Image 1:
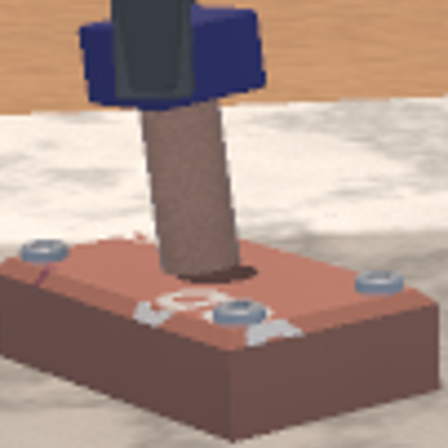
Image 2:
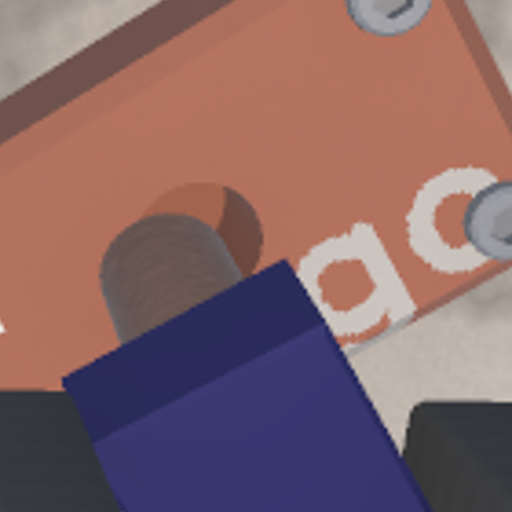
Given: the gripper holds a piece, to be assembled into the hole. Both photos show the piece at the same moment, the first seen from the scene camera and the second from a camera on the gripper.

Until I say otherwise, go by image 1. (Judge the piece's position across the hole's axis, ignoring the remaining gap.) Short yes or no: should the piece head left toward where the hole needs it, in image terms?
No
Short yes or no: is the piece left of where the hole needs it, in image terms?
Yes
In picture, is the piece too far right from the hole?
No
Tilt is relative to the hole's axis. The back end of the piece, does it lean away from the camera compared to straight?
Yes
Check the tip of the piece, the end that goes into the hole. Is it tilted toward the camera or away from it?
Toward the camera
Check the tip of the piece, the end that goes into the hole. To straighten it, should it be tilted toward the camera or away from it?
Away from it
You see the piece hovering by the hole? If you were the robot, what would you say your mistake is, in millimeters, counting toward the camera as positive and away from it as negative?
-3 mm
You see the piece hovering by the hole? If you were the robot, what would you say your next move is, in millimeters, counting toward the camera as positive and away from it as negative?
+3 mm
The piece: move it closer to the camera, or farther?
Closer
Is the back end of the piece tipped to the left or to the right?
left
